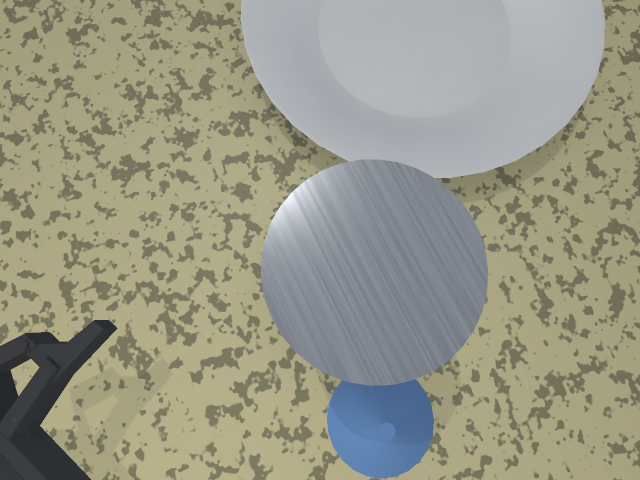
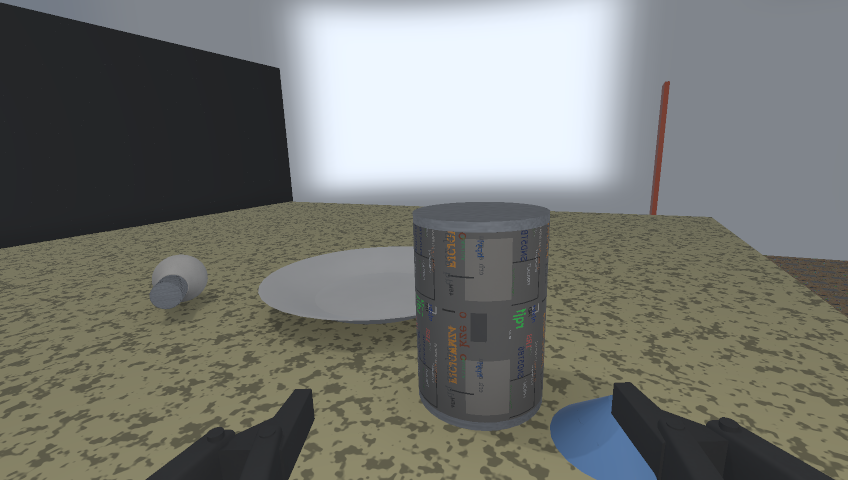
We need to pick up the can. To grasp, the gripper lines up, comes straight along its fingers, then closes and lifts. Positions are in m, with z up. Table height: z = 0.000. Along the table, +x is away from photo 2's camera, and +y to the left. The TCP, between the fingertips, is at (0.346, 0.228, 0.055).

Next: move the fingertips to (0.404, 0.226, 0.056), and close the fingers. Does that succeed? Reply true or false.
false

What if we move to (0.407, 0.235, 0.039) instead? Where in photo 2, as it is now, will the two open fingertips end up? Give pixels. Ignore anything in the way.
(335, 358) and (539, 353)

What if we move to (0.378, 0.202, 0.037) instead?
(396, 392) and (634, 387)

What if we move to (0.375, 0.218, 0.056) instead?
(354, 359) and (602, 354)

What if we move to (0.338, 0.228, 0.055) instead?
(307, 418) and (623, 412)

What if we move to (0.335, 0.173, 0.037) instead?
(471, 468) and (789, 462)

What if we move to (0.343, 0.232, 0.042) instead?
(304, 441) and (602, 436)

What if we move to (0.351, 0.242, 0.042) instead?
(283, 427) and (567, 421)

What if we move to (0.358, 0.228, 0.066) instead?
(320, 358) and (601, 352)
